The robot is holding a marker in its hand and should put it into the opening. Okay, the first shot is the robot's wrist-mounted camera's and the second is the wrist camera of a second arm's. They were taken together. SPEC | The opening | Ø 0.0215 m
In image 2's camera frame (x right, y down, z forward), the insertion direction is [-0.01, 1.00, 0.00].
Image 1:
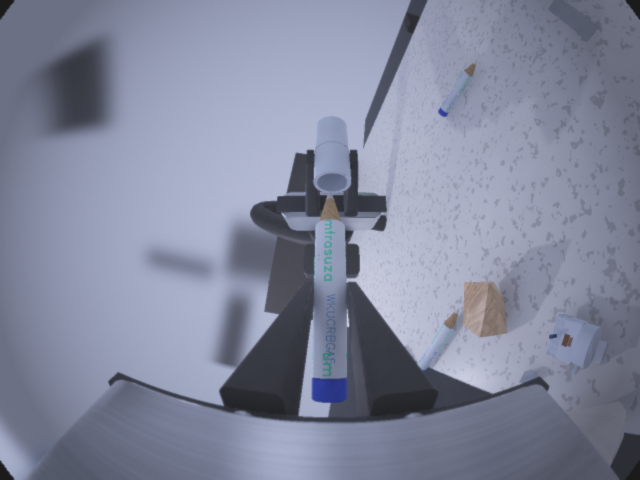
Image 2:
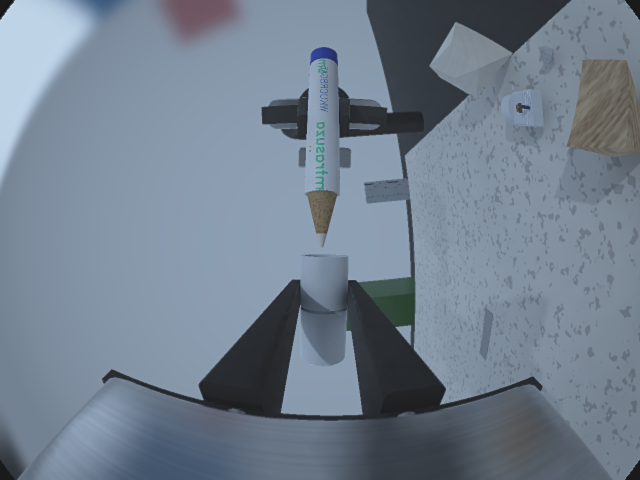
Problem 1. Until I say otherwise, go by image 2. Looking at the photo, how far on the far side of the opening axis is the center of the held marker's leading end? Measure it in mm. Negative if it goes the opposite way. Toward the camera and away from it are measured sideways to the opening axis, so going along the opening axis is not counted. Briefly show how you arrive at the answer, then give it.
Image 2: leading end at (321, 247), opening at (324, 255)
Image 1: leading end at (330, 192), opening at (332, 182)
Let g be the gap along the axis, d the offset away from image 2's camera, and s the offset to the right in image 2
s ≈ -1.7 mm
In image 2 it looks 4.2 mm out along the axis: 1.0 g + 0.07 d = 4.2
In image 1 it looks 6.8 mm out along the axis: 0.8 g - 0.6 d = 6.8
Solving: g = 4.6 mm, d = -5.2 mm
=> -5.2
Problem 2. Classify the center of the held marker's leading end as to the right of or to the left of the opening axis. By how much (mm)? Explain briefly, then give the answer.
Leading end at (321, 247), opening at (324, 255)
Gap along the axis ≈ 4.6 mm
Pushed straight in, it lands at (321, 256)
Its miss has a component of 3.2 px to the left
Scale that way ≈ 1.89 px/mm
Offset = 3.2 / 1.89 = 1.7 mm
=> 1.7 mm left
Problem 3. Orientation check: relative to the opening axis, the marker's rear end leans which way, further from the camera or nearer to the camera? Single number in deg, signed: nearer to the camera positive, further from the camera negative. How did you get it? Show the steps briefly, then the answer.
Leading end at (321, 247)
50 mm back along its center line: (322, 156)
If it were straight, that would be at (322, 154)
The difference has a component of 2.0 px further from the camera
At about 0.61 px/mm, that's 2.0 / 0.61 = 3.3 mm
Its rear end leans asin(3.3 / 50) = 4° that way, so its leading end points nearer to the camera
=> -4
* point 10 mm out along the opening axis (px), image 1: (332, 194)
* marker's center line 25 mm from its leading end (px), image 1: (330, 222)
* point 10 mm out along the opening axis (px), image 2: (324, 237)
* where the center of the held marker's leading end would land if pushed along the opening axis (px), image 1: (329, 187)
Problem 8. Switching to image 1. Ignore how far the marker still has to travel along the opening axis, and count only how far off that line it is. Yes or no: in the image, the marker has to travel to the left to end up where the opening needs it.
No
